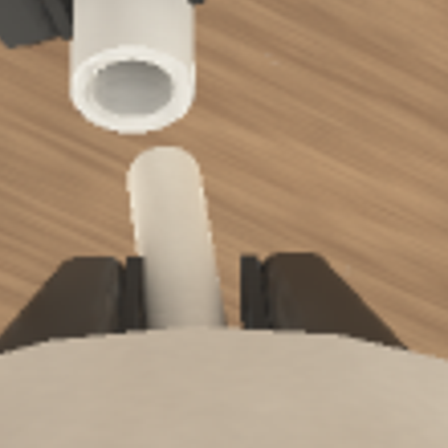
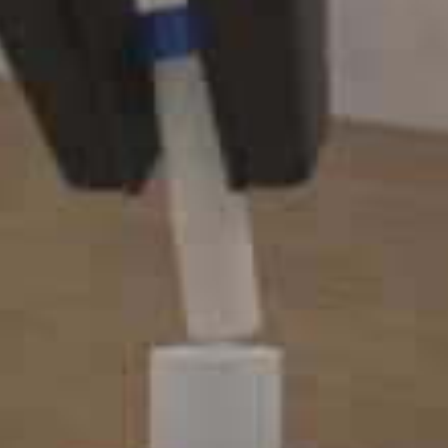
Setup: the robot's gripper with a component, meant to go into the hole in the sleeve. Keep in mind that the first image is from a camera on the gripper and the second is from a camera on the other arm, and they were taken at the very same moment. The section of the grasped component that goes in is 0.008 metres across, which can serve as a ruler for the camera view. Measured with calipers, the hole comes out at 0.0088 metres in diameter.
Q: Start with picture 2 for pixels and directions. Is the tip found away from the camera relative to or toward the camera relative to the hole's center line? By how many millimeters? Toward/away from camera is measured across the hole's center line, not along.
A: Away, 12.0 mm
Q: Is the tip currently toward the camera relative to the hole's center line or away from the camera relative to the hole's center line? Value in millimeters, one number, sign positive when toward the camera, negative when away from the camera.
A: -12.0
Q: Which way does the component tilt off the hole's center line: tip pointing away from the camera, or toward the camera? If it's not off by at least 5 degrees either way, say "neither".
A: neither
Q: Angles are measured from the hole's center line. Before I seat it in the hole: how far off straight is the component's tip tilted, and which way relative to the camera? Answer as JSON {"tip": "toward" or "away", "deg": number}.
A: {"tip": "away", "deg": 3}
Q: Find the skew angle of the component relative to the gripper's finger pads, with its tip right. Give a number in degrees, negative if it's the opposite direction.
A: 6
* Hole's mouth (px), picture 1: (132, 93)
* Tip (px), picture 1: (162, 169)
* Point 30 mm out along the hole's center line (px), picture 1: (130, 328)
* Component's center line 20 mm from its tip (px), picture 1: (184, 306)
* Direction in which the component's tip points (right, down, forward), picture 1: [-0.11, -0.71, 0.70]
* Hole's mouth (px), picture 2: (215, 349)
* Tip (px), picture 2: (225, 334)
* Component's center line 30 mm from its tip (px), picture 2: (187, 54)
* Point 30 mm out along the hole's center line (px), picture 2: (214, 47)
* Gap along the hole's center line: 0.7 mm
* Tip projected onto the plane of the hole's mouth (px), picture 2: (225, 340)
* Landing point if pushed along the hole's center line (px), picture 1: (162, 165)
